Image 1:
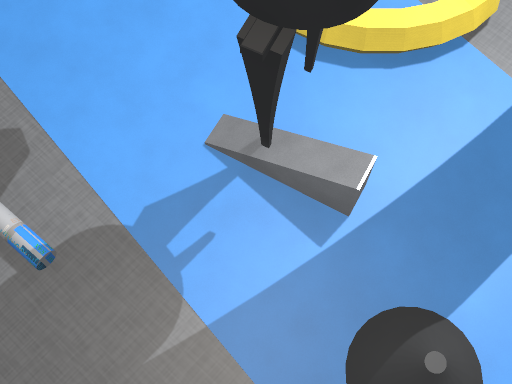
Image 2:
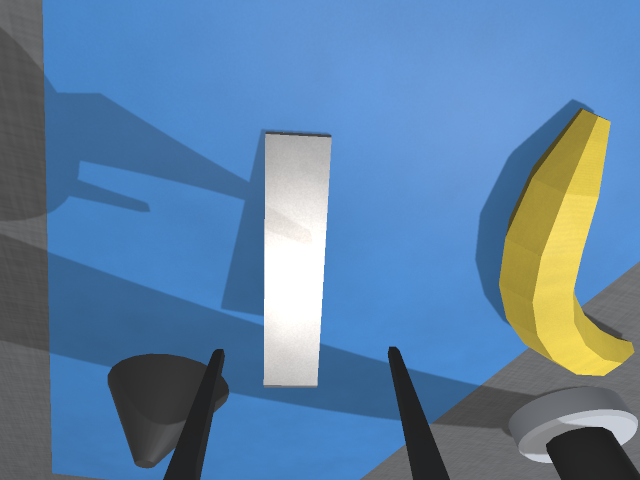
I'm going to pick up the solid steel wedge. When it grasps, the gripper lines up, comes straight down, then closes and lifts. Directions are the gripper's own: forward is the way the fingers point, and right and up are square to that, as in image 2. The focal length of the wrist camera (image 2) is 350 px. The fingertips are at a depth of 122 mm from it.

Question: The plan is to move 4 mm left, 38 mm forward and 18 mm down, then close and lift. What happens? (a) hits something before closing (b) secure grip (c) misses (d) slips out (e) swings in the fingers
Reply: b

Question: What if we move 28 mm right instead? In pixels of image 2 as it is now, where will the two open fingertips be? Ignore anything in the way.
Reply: [304, 351] and [466, 349]

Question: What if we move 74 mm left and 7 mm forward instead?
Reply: [17, 337] and [181, 335]

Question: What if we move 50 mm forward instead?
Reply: [244, 258] and [368, 257]

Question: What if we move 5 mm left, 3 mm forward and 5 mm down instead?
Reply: [212, 353] and [370, 351]

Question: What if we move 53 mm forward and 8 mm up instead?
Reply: [243, 240] and [368, 239]

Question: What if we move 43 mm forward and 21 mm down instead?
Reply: [247, 302] and [365, 301]
